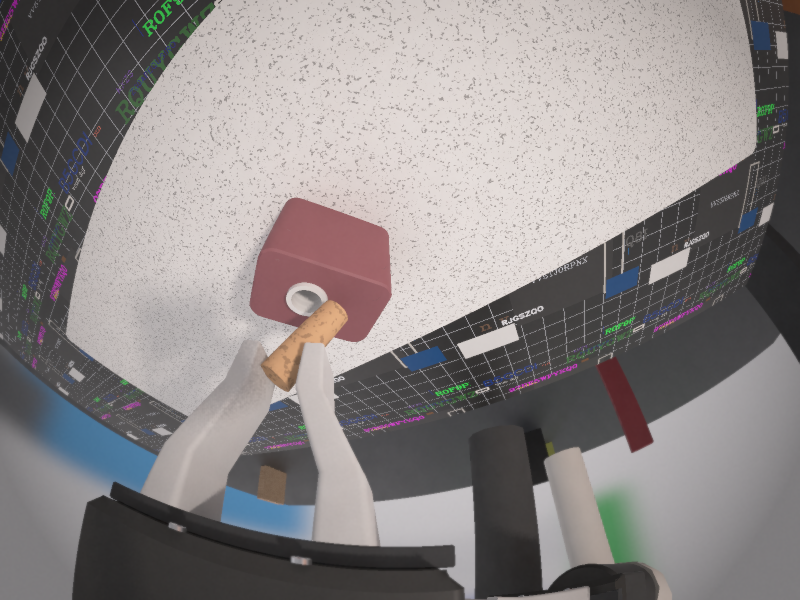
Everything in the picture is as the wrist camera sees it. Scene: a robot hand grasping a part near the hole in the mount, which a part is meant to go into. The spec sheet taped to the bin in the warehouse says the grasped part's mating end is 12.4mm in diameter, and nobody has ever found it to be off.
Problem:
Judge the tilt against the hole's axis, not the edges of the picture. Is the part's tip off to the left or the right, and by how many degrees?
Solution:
The right, 30.3°

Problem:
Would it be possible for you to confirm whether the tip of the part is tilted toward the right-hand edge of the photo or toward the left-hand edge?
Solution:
It is tilted toward the right-hand edge.
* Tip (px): (335,311)
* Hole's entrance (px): (306,301)
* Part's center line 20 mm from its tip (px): (303,347)
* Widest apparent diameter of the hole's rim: 31 px
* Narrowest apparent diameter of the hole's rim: 22 px
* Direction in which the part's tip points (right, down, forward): [0.48, -0.61, 0.63]
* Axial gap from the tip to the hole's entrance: 4.5 mm
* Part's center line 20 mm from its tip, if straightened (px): (331,353)
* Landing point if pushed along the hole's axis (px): (336,303)
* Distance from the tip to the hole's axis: 12.3 mm
